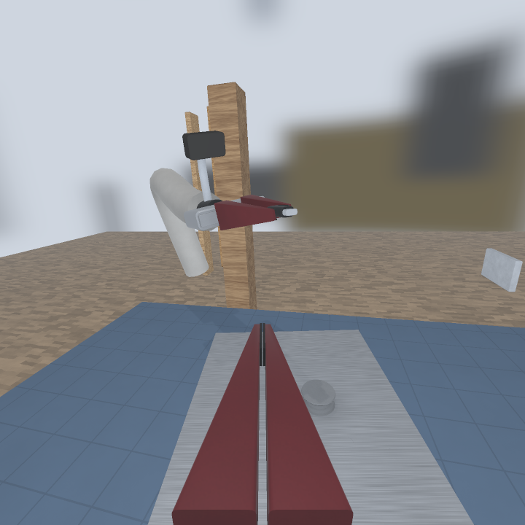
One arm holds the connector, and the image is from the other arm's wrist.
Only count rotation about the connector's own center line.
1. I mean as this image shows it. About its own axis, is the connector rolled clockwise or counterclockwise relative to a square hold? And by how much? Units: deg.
clockwise, 7.4°

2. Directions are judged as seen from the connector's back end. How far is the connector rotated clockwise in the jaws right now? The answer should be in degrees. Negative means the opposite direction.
-7.4
